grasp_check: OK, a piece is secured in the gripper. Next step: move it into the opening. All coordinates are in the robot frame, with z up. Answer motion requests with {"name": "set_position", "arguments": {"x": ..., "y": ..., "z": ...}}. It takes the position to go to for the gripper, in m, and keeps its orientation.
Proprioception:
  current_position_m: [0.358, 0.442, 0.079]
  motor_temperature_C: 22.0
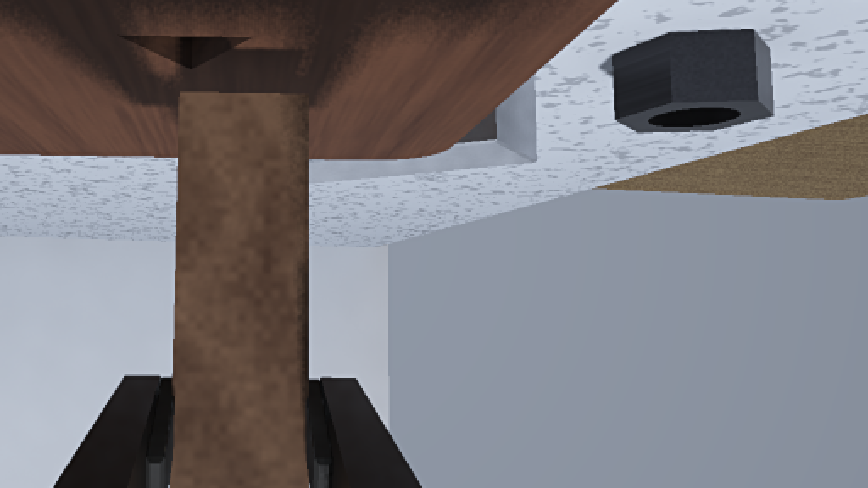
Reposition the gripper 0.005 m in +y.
{"name": "set_position", "arguments": {"x": 0.358, "y": 0.447, "z": 0.079}}

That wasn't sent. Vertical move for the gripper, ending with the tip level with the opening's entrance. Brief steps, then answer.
Now at [0.358, 0.442, 0.079]
Move by [0.000, 0.000, -0.007]
x: 0.358 + 0.000 = 0.358
y: 0.442 + 0.000 = 0.442
z: 0.079 - 0.007 = 0.072
Answer: {"name": "set_position", "arguments": {"x": 0.358, "y": 0.442, "z": 0.072}}
